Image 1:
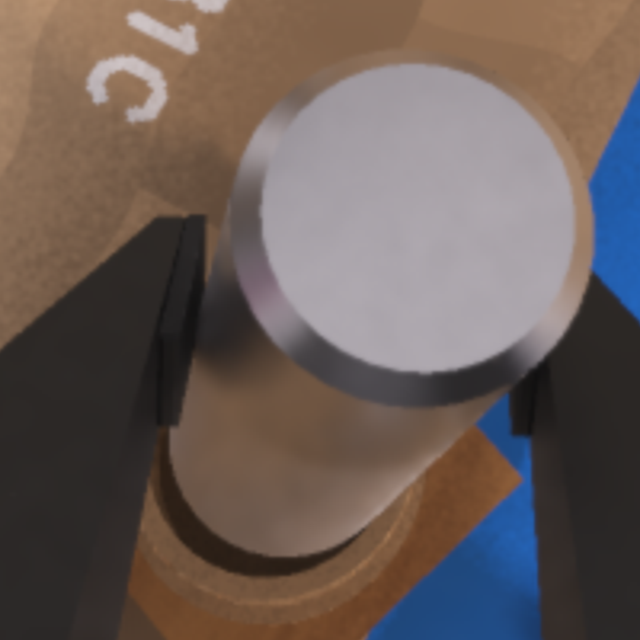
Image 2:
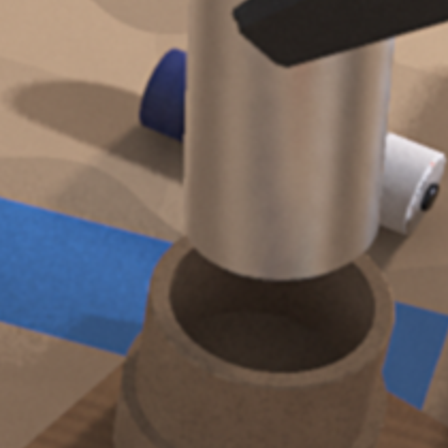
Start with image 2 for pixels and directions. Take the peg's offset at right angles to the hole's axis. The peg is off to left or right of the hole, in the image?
Left
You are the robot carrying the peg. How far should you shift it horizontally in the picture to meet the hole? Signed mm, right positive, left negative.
+0.8 mm
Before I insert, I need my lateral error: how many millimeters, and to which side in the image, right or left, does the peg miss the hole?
0.8 mm, left
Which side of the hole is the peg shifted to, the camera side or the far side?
The far side, 1.7 mm.
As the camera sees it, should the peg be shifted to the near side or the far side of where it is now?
the near side
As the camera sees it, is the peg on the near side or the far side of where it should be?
the far side
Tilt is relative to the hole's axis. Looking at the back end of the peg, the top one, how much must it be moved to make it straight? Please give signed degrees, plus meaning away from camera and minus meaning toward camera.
-5°
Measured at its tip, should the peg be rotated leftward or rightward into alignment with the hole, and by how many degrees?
Leftward, 6°
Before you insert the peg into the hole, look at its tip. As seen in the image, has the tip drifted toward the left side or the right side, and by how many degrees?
The right side, 6 degrees
